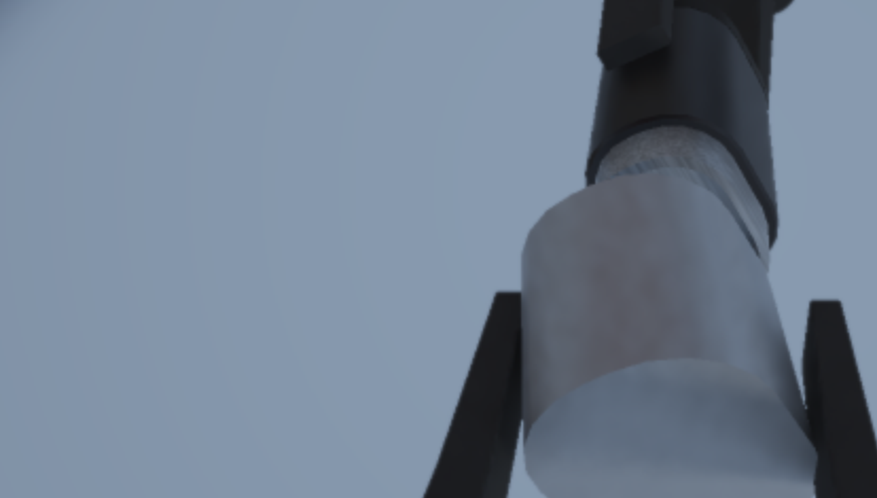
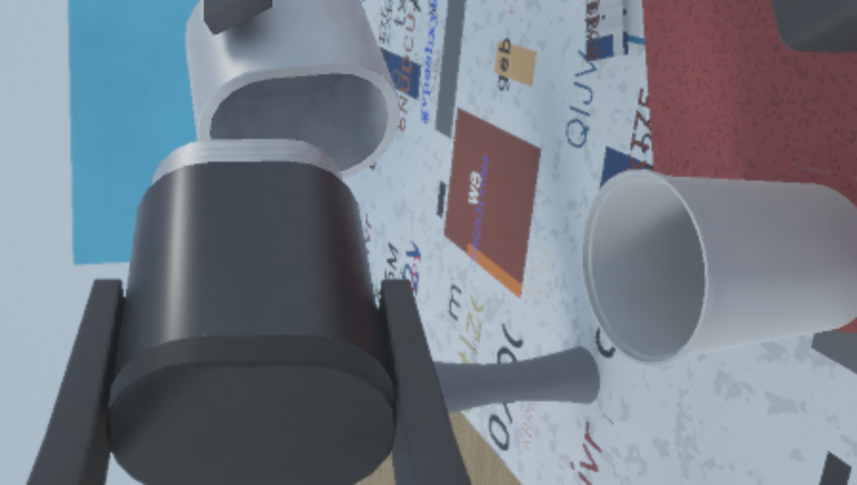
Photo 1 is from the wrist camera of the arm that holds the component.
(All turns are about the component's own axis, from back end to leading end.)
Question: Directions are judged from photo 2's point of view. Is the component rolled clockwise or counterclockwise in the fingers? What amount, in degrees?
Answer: 27.1 degrees clockwise
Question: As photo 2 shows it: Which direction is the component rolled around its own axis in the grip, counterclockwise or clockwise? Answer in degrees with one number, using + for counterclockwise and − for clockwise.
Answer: -27.1
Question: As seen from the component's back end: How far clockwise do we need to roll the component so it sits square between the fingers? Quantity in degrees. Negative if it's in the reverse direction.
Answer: 27.1
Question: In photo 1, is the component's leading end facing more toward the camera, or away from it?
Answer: Away
